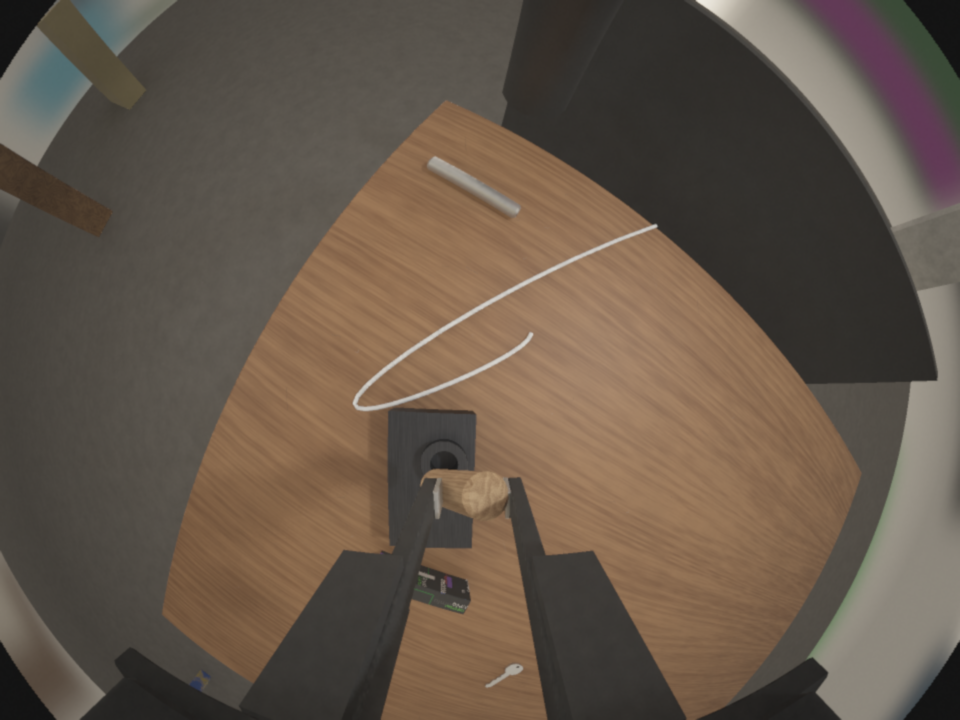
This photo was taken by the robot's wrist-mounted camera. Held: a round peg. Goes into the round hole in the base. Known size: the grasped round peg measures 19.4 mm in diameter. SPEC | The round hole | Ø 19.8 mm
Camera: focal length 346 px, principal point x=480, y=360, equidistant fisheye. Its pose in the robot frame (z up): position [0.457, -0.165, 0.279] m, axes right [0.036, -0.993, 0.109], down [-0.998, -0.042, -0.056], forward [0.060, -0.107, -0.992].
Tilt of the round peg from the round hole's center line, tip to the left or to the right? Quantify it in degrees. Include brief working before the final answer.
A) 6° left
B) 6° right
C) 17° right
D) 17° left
Tip at x=436, y=486
50 mm back along its center line: x=469, y=493
If it were straight, that would be at x=435, y=521
The difference has a component of 35.1 px to the right
At about 2.38 px/mm, that's 35.1 / 2.38 = 14.7 mm
Its tail end leans asin(14.7 / 50) = 17° that way, so its tip points to the left
Answer: D
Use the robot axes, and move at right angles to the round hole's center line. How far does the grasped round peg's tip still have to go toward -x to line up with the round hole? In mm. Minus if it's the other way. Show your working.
Move to the right ≈ 4.5 mm, along [0.04, -1.00, 0.00]
Move toward the bottom of the picture ≈ -0.2 mm, along [-1.00, -0.04, 0.00]
x: 4.5 × 0.04 + -0.2 × -1.0 = 0.4 mm
Answer: -0.4
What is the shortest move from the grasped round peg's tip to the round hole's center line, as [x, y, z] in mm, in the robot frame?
[0.4, -4.5, 0.0]
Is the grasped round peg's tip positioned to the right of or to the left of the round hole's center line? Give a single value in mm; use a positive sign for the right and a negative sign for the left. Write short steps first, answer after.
Tip at x=436, y=486, round hole at x=444, y=464
Gap along the axis ≈ 49.1 mm
Pushed straight in, it lands at x=437, y=465
Its miss has a component of 6.5 px to the left
Scale that way ≈ 1.44 px/mm
Offset = 6.5 / 1.44 = 4.5 mm
Answer: -4.5
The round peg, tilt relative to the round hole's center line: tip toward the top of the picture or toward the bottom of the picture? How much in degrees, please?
13° down
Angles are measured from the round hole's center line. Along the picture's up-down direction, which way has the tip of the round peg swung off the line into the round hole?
Downward
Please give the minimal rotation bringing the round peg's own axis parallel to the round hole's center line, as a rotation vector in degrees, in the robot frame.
[-17, -14, 0]
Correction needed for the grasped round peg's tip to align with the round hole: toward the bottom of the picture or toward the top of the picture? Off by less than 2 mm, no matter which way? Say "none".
none
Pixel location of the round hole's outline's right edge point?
x=458, y=464
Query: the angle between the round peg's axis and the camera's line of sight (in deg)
17
